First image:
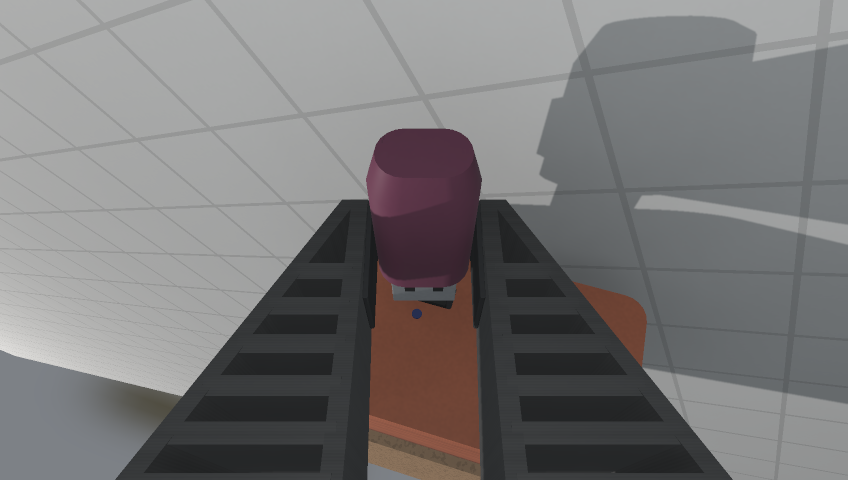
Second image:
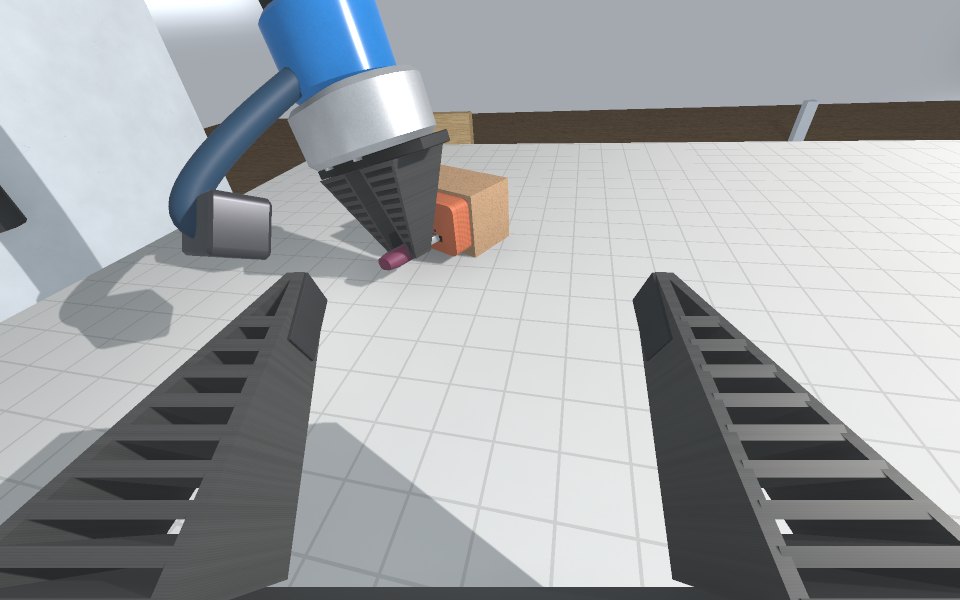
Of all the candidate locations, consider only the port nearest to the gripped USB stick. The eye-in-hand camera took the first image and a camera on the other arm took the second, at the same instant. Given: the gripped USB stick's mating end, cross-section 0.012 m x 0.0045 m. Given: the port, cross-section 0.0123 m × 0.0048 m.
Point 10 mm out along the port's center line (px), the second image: [425, 242]
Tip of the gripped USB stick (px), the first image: [424, 290]
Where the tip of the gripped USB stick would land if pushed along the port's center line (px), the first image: [424, 294]
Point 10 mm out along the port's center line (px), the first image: [424, 269]
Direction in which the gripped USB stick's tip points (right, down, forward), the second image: [0.63, -0.49, 0.60]
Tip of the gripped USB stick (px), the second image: [433, 237]
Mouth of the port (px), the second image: [436, 237]
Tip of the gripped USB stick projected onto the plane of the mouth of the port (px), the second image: [435, 236]
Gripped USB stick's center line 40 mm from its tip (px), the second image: [389, 261]
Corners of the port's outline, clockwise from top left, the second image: [429, 232], [441, 236], [442, 242], [430, 238]
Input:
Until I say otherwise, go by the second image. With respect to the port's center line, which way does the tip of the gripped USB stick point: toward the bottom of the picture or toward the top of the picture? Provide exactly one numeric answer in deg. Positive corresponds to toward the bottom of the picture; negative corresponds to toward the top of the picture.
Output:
0.0
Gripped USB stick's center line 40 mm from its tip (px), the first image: [424, 170]
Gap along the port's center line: 2 mm
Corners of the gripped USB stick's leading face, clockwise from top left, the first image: [394, 280], [453, 280], [454, 301], [393, 301]
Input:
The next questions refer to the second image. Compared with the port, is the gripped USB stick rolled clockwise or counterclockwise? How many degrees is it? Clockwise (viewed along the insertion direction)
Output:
Counterclockwise, 16.7 deg
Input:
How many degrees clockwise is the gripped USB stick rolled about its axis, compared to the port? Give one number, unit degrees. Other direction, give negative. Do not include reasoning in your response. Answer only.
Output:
-16.7
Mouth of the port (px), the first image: [424, 290]
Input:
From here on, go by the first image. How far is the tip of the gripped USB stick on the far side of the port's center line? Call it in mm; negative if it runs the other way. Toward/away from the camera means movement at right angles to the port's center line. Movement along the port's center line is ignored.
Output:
-1
